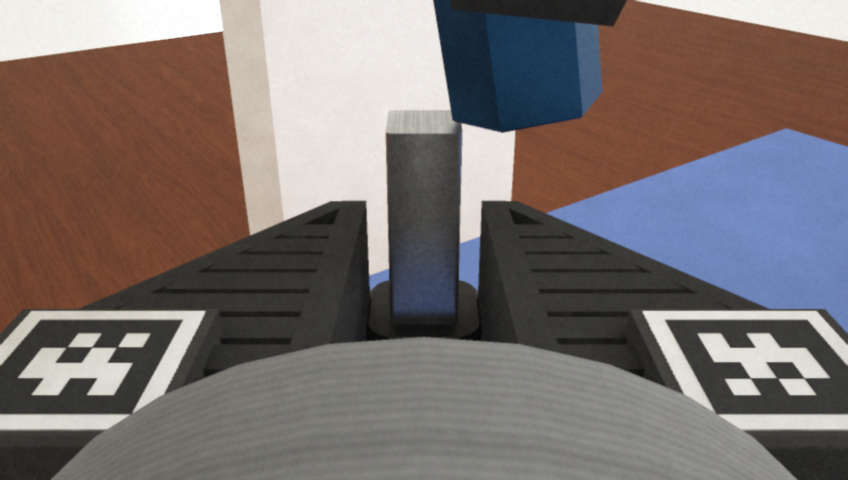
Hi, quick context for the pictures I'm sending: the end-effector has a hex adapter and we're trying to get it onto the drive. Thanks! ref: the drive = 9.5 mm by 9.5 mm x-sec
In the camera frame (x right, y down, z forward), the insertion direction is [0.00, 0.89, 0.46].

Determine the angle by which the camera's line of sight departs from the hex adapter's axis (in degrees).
74

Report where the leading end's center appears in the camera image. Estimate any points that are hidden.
[527, 108]

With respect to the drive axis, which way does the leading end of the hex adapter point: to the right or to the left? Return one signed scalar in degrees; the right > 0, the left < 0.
10

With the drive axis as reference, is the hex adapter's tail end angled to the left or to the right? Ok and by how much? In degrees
10° left

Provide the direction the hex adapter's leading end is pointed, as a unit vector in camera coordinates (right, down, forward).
[0.17, 0.89, 0.42]

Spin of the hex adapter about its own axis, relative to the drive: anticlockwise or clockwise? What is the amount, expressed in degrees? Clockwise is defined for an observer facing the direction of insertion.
26° clockwise

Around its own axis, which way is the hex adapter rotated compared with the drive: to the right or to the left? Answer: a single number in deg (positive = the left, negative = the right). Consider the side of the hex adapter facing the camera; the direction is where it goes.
26

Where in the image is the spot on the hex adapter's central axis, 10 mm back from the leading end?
[518, 28]

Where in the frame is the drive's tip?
[424, 121]

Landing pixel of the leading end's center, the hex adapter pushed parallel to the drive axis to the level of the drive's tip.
[526, 121]
